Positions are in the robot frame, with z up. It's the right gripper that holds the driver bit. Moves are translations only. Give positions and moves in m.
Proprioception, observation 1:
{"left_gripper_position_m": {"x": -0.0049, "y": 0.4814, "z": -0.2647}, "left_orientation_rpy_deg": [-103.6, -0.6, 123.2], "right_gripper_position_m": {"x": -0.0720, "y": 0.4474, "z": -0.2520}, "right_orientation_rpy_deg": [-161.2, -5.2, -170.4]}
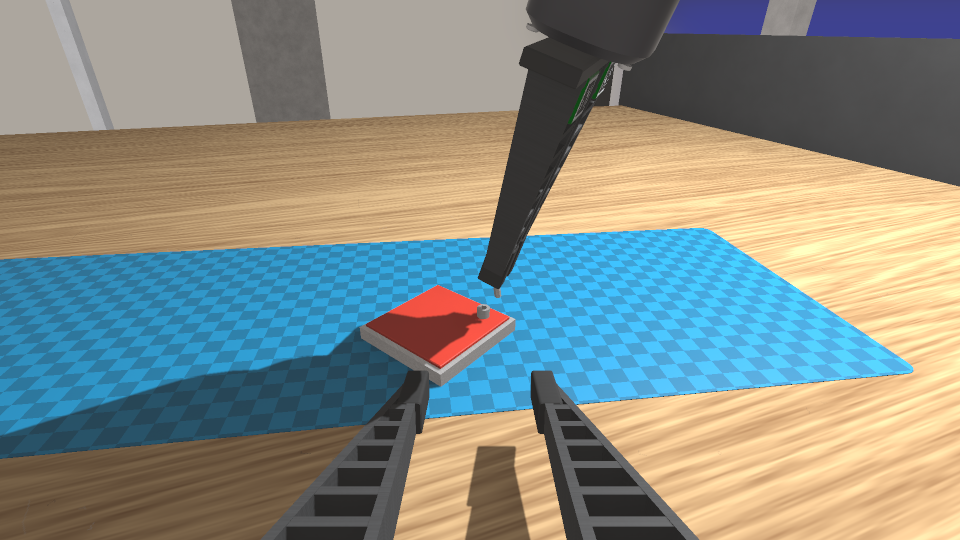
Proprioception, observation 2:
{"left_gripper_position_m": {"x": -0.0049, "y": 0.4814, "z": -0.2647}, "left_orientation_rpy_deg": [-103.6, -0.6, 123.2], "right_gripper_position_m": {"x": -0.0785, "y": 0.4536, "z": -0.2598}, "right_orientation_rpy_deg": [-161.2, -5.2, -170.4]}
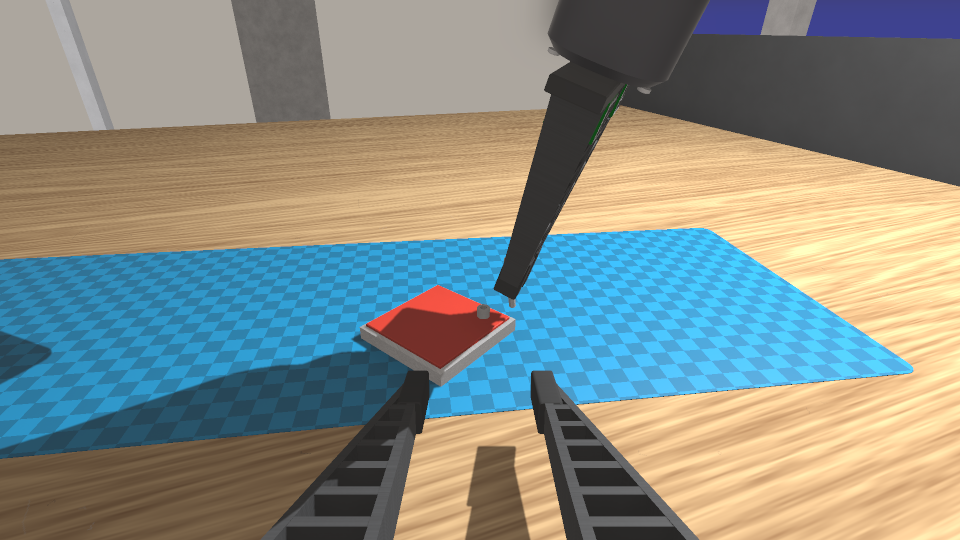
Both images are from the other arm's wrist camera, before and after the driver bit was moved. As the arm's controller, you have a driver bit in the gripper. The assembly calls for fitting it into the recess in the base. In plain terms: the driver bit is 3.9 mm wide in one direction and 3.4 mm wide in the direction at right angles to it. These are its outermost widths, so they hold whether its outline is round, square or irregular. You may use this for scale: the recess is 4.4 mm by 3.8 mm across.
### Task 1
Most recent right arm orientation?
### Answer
[-161.2, -5.2, -170.4]

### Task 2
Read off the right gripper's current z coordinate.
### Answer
-0.2598

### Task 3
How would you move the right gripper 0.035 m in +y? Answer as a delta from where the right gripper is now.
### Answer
{"x": 0.0000, "y": 0.0350, "z": 0.0000}
